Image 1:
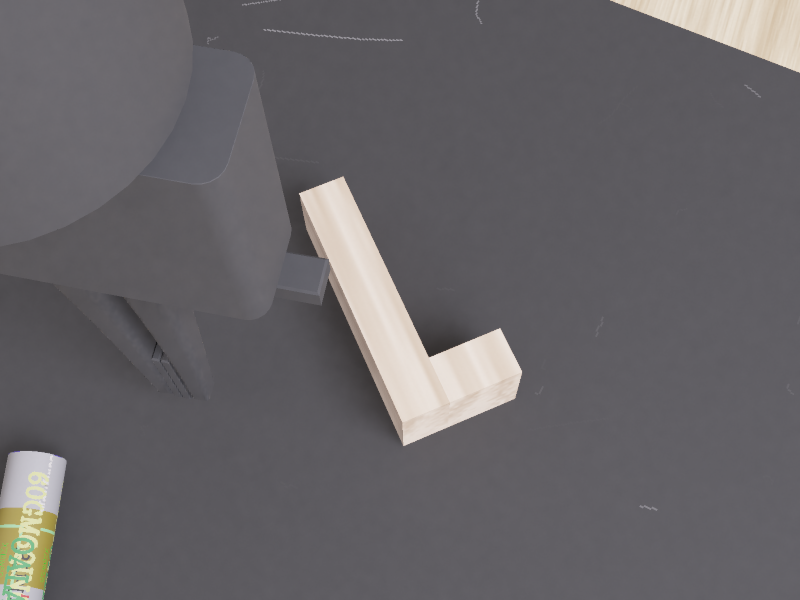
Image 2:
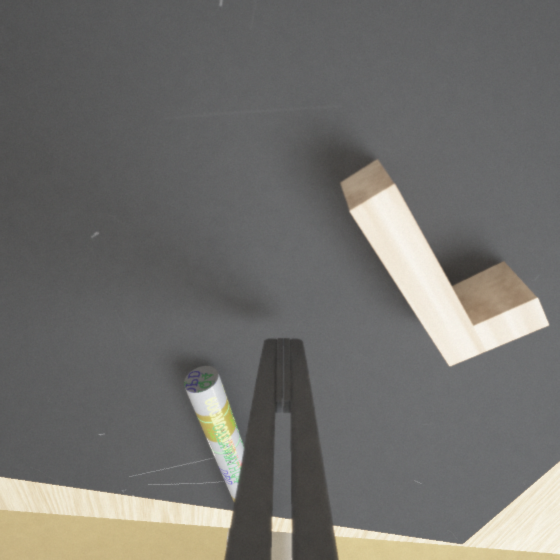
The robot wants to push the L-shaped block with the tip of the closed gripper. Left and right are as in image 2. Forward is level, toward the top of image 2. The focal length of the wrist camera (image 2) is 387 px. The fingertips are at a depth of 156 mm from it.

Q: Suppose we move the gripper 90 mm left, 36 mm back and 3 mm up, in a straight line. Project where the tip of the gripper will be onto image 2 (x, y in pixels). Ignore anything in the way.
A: (82, 405)

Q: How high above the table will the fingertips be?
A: 17 mm

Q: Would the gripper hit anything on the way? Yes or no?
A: No

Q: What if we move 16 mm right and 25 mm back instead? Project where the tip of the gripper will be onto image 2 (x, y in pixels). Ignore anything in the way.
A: (320, 386)

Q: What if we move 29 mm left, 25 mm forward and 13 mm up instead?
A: (196, 313)

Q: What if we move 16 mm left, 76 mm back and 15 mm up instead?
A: (249, 482)
